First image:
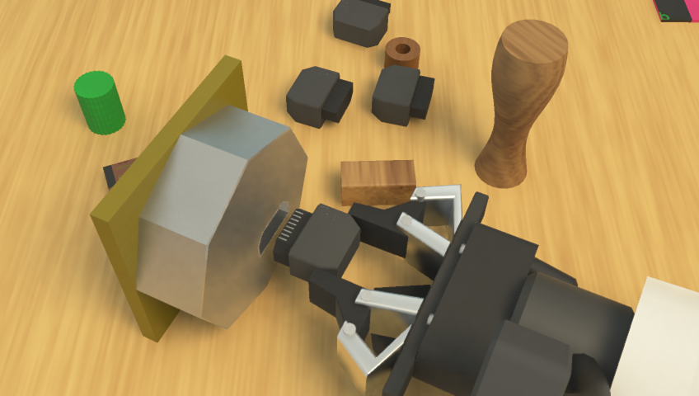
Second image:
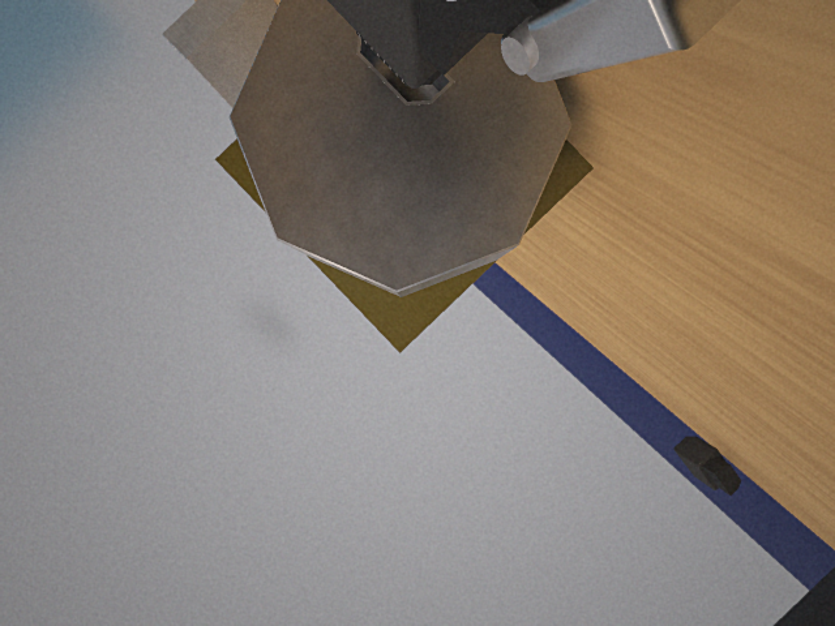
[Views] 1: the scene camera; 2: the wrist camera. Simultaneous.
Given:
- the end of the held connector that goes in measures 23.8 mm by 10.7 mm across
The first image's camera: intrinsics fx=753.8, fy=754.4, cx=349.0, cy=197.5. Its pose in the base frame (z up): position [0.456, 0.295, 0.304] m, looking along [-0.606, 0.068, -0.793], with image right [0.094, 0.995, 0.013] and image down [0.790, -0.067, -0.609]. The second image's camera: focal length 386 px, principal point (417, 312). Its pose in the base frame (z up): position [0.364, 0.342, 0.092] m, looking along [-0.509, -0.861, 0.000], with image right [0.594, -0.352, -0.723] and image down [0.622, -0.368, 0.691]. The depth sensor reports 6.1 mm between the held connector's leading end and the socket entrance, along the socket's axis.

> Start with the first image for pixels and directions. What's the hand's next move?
It's lined up and straight, so guide it straight in.

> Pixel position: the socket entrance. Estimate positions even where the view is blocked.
(273, 226)

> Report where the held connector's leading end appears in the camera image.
(286, 231)

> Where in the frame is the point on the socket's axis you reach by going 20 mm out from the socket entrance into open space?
(317, 243)

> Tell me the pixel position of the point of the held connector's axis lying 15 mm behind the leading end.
(319, 244)

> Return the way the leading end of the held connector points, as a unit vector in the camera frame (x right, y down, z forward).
[-0.90, -0.34, 0.25]

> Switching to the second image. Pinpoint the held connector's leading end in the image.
(398, 44)

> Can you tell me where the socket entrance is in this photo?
(399, 61)

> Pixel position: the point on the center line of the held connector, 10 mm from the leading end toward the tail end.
(395, 10)

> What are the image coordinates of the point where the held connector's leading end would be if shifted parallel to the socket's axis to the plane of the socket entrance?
(399, 62)

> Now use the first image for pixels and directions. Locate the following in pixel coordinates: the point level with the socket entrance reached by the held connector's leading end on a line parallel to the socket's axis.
(273, 225)
